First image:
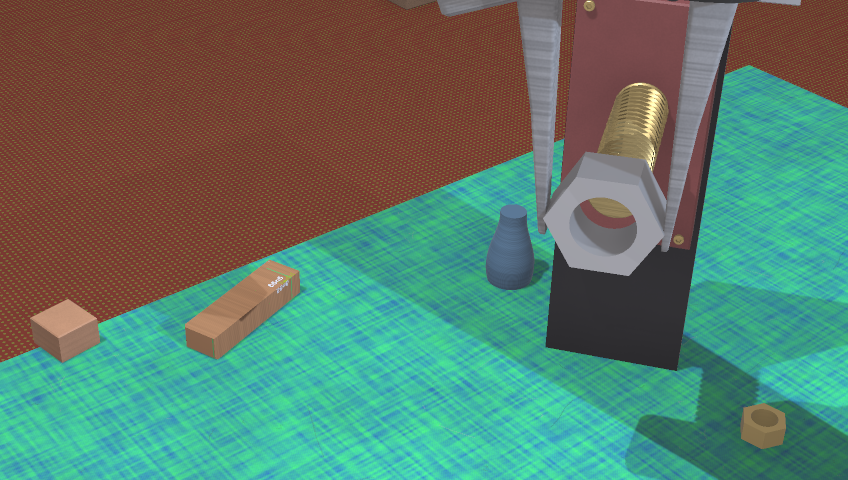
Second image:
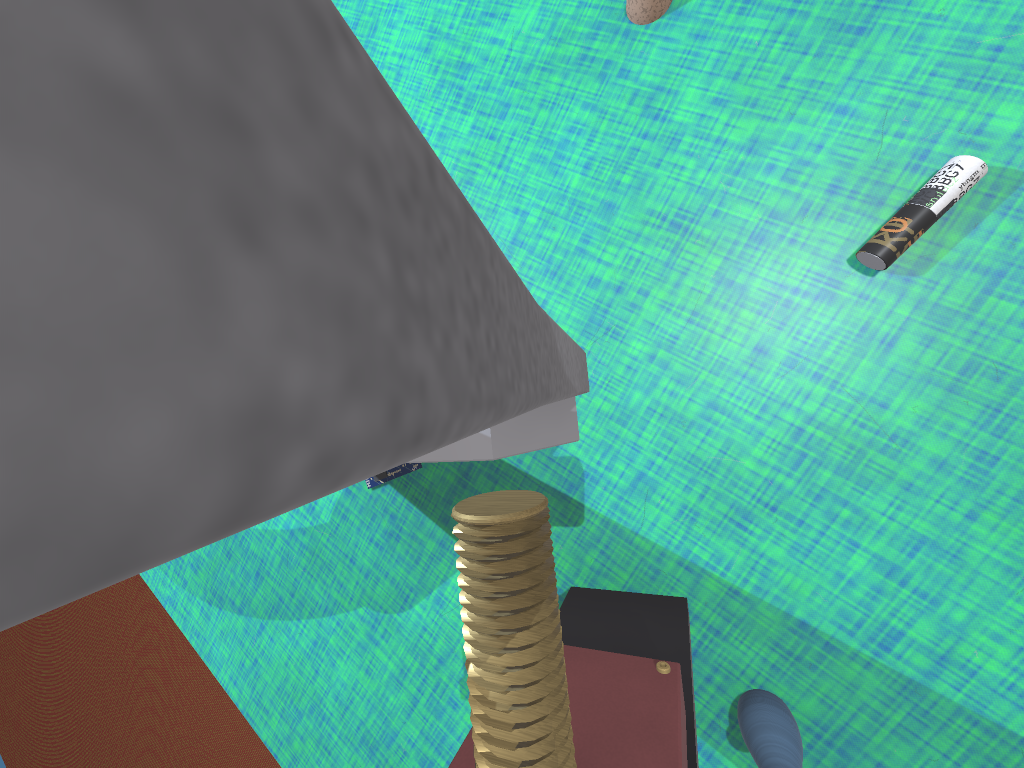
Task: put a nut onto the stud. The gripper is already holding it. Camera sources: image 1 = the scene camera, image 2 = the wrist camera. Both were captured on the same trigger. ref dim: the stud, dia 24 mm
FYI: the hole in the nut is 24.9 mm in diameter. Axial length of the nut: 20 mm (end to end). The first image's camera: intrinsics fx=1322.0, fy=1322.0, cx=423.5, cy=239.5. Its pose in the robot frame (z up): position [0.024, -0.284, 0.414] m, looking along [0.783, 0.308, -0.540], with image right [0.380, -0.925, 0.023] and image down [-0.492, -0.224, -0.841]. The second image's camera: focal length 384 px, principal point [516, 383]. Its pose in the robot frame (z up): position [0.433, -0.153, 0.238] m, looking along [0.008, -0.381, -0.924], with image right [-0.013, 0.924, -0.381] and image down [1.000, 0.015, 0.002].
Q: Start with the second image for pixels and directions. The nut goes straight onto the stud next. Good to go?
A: No. Shift the nut 2.4 mm right and 4.4 mm away from the camera. Then guide it straight on.
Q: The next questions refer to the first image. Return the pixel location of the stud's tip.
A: [615, 193]
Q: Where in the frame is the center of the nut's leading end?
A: [611, 200]
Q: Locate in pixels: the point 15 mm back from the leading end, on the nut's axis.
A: [605, 220]
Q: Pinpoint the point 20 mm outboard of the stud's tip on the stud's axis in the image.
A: [607, 219]
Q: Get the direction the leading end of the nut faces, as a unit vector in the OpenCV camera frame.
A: [0.27, -0.51, 0.82]
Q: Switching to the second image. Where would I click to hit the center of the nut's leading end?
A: [484, 445]
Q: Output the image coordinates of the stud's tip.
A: [499, 501]
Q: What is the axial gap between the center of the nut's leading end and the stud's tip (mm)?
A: 14.2 mm
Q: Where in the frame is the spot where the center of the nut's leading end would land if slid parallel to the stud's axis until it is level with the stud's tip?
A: [490, 507]
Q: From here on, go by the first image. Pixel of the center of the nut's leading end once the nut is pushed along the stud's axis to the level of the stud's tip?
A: [617, 182]
